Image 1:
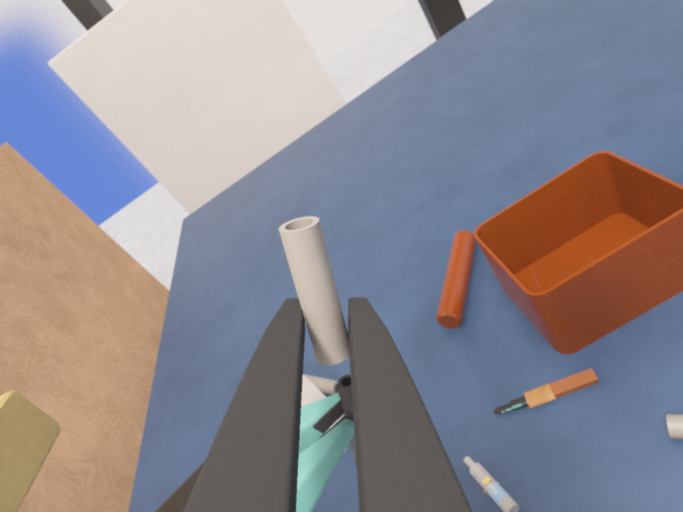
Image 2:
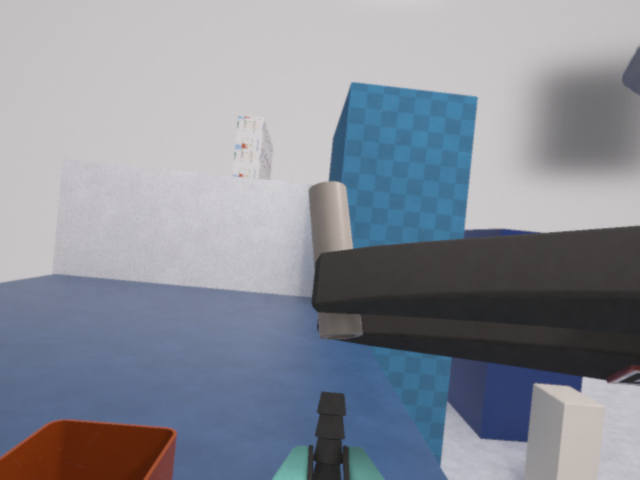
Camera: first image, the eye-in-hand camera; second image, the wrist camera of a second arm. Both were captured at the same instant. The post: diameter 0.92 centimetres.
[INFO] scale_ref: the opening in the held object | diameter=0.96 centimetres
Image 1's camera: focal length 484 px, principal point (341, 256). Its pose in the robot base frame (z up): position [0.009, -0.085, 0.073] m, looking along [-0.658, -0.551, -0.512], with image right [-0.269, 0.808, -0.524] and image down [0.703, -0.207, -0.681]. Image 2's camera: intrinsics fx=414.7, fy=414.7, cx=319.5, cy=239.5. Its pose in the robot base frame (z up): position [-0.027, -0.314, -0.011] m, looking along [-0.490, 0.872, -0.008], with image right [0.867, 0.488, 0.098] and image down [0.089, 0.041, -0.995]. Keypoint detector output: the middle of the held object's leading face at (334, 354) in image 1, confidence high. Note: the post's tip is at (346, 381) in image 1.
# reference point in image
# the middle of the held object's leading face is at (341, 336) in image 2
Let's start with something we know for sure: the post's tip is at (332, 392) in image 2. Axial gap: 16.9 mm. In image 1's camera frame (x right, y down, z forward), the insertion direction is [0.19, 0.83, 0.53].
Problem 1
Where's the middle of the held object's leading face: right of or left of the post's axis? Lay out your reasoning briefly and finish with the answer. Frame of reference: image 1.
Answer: Leading end at (334, 354), post at (346, 381)
Gap along the axis ≈ 16.9 mm
Pushed straight on, it lands at (342, 385)
Its miss has a component of 5.0 px left
Scale that way ≈ 2.55 px/mm
Offset = 5.0 / 2.55 = 2.0 mm
=> Left

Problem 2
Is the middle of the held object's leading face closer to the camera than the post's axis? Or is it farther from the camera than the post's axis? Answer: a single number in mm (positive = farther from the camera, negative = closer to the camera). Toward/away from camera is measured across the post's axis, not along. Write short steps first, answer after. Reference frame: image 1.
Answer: Image 1: leading end at (334, 354), post at (346, 381)
Image 2: leading end at (341, 336), post at (332, 392)
Let g be the gap along the axis, d the offset away from image 1's camera, and s the offset to the right in image 1
s ≈ -2.0 mm
In image 1 it looks 10.8 mm out along the axis: 0.69 g + 0.72 d + 0.01 s = 10.8
In image 2 it looks 16.9 mm out along the axis: 1.0 g - 0.01 s = 16.9
Solving: g = 16.9 mm, d = -1.1 mm
=> -1.1

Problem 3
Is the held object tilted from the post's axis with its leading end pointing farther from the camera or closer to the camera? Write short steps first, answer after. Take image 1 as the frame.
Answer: Leading end at (334, 354)
50 mm back along its center line: (300, 230)
If it were straight, that would be at (302, 241)
The difference has a component of 12.1 px farther from the camera
At about 1.47 px/mm, that's 12.1 / 1.47 = 8.2 mm
Its back end leans asin(8.2 / 50) = 9° that way, so its leading end points closer to the camera
=> Closer
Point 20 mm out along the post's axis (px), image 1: (336, 344)
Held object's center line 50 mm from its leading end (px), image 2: (327, 196)
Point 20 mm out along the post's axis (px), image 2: (337, 327)
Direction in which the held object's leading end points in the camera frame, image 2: [0.08, 0.94, -0.34]
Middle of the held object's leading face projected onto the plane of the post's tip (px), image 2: (337, 392)
